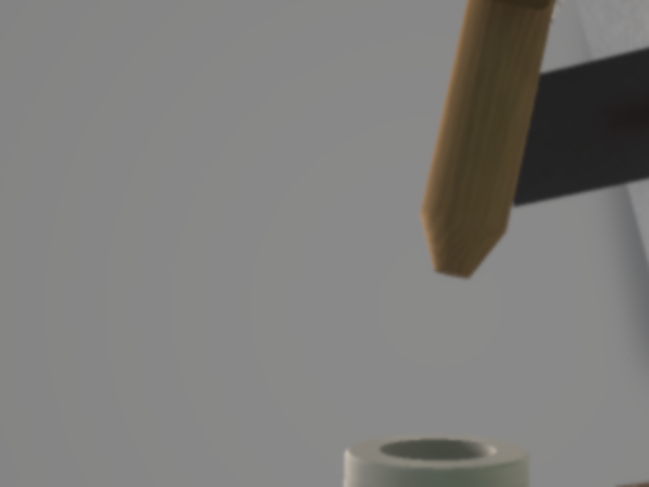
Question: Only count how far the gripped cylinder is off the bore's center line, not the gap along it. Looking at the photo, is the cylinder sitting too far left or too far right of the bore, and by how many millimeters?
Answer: Too far right, 2.0 mm
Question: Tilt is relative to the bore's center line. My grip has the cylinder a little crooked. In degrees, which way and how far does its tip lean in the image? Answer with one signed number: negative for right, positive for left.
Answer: 12°
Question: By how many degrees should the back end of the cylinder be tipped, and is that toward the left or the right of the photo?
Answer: 12°, toward the left.
